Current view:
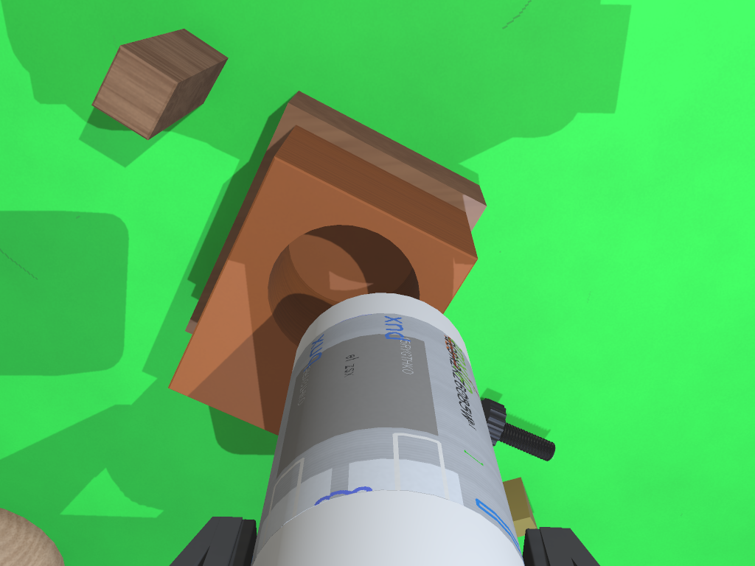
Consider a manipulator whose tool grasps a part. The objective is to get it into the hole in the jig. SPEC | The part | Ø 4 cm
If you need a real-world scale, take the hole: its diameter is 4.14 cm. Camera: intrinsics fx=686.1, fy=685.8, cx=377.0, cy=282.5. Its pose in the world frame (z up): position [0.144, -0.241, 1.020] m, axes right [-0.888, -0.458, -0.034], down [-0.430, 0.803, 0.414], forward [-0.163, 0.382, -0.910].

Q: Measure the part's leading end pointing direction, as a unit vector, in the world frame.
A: [0.02, 0.04, -1.00]
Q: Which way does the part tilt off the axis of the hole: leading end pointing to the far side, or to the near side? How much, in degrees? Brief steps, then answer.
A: If it were straight, the part would be seen about 32° from end-on
It's seen about 30° from end-on
Its rear end leans 32 - 30 = 2° to the near side, so its leading end points to the far side
Answer: 2° to the far side
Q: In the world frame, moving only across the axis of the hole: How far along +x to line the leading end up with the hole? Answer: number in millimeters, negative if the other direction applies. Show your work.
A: Move right ≈ -11.5 mm, along [-0.93, -0.36, 0.00]
Move to the far side ≈ -1.6 mm, along [-0.36, 0.93, 0.00]
x: -11.5 × -0.93 + -1.6 × -0.36 = 11.3 mm
Answer: 11.3
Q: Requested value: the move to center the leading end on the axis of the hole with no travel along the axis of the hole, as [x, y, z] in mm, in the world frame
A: [11.4, 2.6, 0.0]
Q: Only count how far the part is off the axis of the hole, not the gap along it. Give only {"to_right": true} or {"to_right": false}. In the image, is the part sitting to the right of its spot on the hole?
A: {"to_right": true}
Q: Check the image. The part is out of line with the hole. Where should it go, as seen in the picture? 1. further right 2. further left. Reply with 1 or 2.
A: 2
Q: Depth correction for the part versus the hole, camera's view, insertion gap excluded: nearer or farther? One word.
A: nearer
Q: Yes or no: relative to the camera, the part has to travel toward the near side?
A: Yes
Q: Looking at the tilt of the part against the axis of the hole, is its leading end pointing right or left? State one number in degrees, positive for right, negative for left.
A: -2
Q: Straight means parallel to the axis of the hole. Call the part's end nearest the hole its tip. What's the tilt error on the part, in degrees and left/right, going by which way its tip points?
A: 2° left
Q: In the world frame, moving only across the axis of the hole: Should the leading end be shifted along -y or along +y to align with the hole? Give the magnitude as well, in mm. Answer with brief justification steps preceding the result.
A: Move right ≈ -11.5 mm, along [-0.93, -0.36, 0.00]
Move to the far side ≈ -1.6 mm, along [-0.36, 0.93, 0.00]
y: -11.5 × -0.36 + -1.6 × 0.93 = 2.7 mm
Answer: 2.7 mm +y
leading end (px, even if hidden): (381, 368)
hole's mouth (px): (343, 296)
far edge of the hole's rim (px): (336, 361)
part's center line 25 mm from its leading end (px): (383, 432)
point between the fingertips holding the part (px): (389, 549)
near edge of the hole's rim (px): (350, 225)
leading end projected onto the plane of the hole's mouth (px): (385, 306)
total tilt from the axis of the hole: 3°
